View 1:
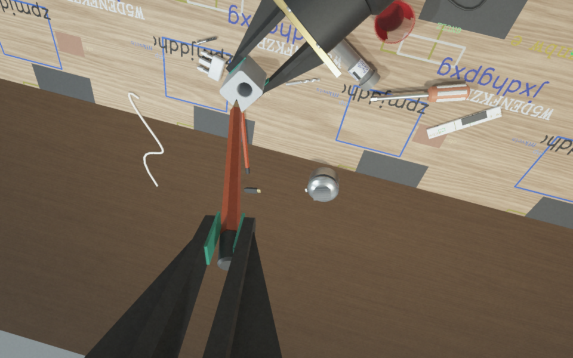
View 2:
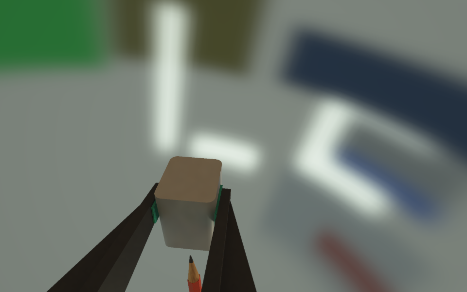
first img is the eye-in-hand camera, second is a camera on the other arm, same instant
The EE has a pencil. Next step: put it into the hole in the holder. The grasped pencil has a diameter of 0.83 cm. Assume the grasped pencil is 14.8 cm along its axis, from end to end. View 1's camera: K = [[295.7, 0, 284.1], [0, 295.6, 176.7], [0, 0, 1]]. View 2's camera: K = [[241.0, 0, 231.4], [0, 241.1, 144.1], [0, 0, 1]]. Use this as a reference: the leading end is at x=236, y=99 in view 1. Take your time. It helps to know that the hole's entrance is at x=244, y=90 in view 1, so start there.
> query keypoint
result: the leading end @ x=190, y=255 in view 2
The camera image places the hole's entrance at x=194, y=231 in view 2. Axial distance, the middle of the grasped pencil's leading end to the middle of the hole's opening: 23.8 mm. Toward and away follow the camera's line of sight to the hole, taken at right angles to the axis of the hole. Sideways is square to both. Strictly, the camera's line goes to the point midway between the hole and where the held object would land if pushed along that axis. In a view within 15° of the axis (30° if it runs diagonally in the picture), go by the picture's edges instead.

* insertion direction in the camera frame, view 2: [0.03, -0.82, -0.57]
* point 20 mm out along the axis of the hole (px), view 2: x=196, y=252
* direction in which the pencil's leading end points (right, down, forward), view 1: [-0.10, -0.63, 0.77]
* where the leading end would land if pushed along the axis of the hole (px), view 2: x=187, y=231
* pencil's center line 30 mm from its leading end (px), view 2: x=195, y=287
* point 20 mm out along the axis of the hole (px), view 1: x=240, y=101
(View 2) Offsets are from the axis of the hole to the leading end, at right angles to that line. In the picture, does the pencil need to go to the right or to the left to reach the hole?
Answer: It needs to go to the right.
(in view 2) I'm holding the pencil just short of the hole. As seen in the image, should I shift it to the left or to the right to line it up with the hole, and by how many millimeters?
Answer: To the right, 4 mm
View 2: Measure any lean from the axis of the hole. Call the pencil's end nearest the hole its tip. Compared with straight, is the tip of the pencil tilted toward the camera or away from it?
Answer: The tip is tilted 9° away from the camera.
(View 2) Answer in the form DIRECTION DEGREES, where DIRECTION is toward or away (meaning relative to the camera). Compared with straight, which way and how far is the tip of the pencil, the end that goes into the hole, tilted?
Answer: away 9
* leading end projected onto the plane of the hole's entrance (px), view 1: x=241, y=86
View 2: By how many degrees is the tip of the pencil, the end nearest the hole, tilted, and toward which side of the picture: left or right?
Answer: 2° to the left
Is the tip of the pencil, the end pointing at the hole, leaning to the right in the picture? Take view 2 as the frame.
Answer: No
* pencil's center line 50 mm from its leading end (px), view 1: x=234, y=133
